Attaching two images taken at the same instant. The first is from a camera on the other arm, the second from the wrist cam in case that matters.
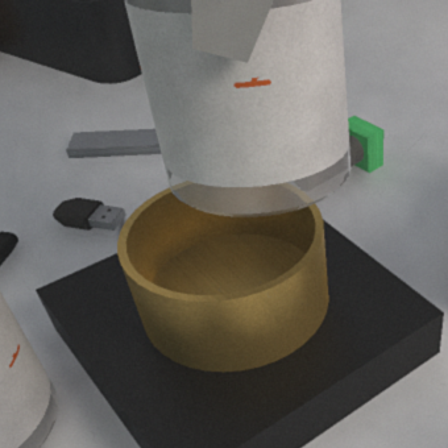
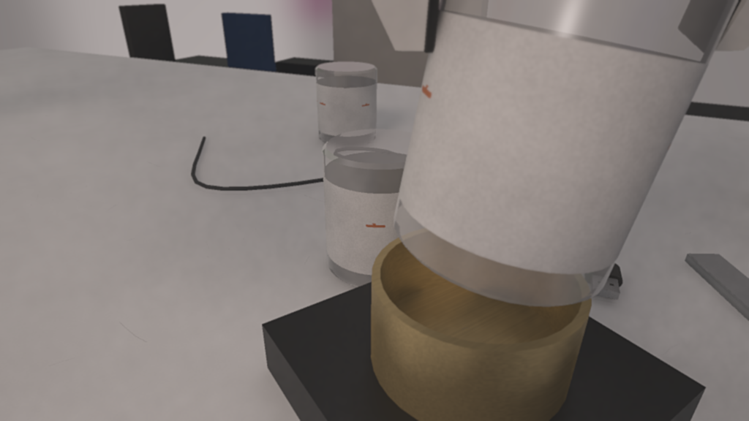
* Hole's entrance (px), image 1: (222, 230)
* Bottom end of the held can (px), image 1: (262, 177)
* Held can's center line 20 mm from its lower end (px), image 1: (253, 115)
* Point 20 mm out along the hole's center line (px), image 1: (212, 180)
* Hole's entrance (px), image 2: (477, 275)
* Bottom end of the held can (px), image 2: (494, 245)
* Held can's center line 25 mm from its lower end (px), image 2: (522, 158)
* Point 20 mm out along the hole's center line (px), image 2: (484, 220)
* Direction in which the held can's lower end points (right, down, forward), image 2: [-0.17, 0.89, 0.43]
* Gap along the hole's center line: 21 mm
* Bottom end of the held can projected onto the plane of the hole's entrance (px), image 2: (485, 306)
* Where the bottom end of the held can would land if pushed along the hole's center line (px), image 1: (269, 229)

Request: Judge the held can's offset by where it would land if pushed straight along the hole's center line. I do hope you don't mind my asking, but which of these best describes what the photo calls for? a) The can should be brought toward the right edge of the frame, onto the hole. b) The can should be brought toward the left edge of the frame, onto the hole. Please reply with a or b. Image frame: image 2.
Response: b

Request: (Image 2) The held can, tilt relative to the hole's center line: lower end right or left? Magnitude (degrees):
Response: 8.7 degrees left

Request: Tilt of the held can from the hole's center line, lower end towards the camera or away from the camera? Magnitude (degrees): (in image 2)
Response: 3.6 degrees towards

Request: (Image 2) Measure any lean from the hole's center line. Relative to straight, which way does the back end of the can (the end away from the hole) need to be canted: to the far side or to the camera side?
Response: Camera side

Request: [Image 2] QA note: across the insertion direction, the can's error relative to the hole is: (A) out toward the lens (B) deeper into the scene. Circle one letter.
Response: A

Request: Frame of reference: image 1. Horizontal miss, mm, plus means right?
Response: 16 mm

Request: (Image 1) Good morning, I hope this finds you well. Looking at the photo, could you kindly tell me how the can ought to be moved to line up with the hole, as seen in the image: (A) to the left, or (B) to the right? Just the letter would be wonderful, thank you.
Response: A
